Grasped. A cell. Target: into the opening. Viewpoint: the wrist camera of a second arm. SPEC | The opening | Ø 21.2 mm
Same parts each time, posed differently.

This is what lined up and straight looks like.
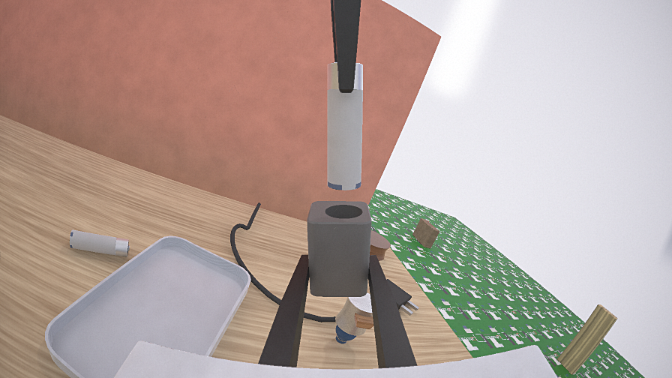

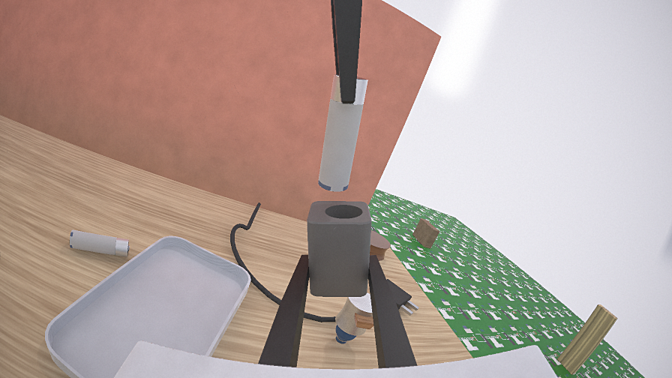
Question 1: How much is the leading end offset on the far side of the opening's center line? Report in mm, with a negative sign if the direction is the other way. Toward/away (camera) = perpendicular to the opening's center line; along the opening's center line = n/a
16.2

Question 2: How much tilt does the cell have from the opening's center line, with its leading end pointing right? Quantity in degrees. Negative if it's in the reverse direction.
-9

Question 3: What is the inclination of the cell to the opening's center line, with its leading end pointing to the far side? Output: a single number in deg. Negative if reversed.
9
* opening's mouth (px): (343, 211)

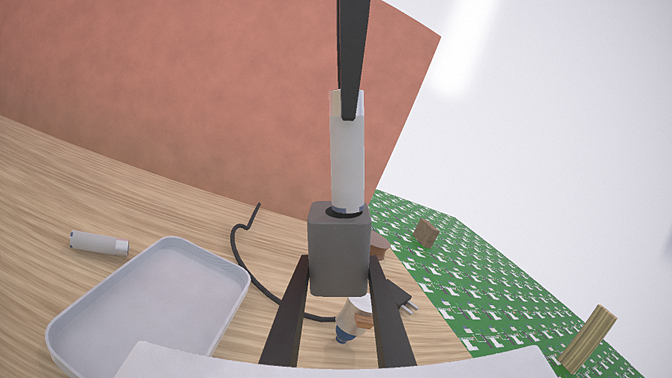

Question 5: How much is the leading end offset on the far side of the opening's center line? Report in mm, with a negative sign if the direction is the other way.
1.1

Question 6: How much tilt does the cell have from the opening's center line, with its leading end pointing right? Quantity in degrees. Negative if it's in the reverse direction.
2

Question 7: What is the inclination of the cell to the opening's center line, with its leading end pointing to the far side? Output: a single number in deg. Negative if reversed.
-2
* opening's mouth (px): (343, 211)

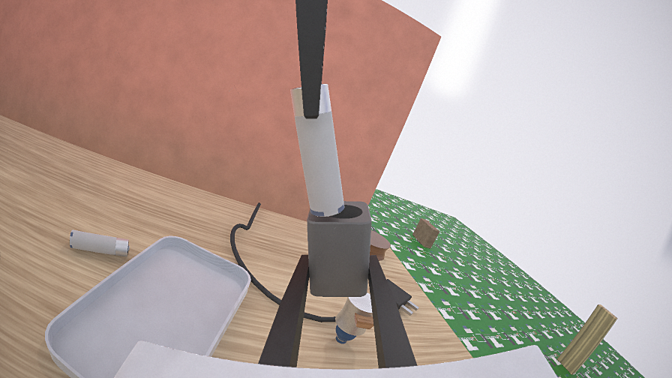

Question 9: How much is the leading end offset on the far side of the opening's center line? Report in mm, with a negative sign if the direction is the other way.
-6.6

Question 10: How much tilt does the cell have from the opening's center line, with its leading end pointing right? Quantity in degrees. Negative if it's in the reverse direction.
8

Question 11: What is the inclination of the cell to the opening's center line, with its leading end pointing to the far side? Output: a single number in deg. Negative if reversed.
3
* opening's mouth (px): (343, 211)
